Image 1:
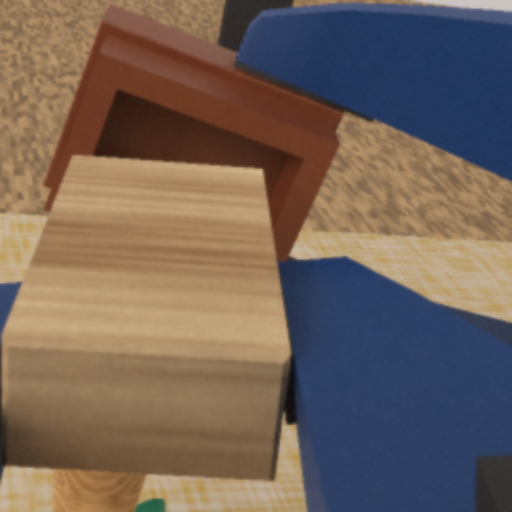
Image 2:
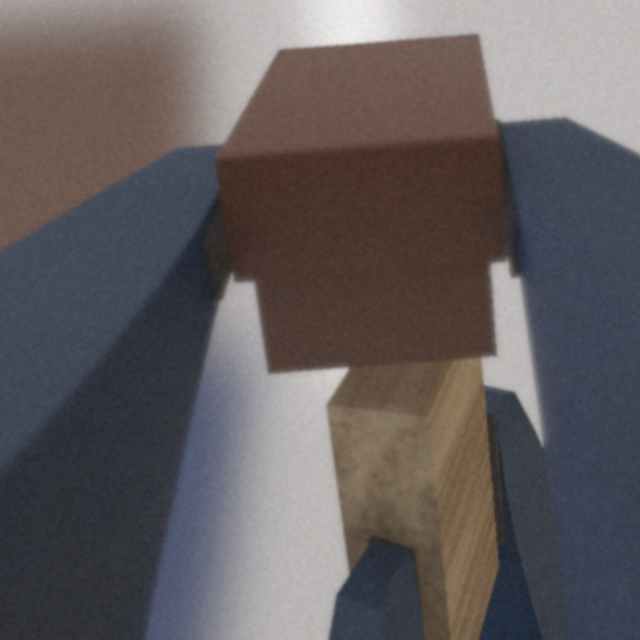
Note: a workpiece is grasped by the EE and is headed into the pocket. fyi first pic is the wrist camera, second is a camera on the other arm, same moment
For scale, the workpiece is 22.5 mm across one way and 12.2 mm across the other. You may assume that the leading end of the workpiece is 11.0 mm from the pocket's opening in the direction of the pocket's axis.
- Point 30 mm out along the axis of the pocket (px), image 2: (412, 493)
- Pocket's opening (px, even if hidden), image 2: (389, 279)
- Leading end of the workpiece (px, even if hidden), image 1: (165, 207)
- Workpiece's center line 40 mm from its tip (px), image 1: (145, 391)
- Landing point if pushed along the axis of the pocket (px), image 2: (398, 267)
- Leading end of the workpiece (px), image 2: (407, 348)
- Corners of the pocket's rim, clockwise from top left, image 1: (117, 88), (304, 158), (259, 259), (77, 195)
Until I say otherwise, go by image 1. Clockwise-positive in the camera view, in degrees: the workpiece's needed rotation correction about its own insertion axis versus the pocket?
17°
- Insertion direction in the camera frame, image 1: [-0.03, -0.36, 0.93]
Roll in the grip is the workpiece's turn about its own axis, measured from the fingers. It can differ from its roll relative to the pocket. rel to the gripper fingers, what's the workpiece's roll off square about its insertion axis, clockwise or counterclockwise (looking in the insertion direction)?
clockwise
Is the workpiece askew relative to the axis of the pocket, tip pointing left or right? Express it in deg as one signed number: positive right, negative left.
0
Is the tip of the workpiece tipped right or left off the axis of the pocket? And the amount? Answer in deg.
0 degrees
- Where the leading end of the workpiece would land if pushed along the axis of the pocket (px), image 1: (168, 176)
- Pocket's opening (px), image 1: (190, 177)
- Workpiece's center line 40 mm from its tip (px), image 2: (434, 608)
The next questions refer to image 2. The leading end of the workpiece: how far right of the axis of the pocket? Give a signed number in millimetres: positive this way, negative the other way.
+1.2
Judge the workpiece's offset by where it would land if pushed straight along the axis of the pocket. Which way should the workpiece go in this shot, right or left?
It should go left.
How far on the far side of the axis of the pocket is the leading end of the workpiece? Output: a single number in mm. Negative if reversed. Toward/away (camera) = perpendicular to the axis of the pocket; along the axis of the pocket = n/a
+2.6
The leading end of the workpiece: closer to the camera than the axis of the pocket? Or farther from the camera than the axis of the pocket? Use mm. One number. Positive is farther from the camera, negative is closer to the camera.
+2.6
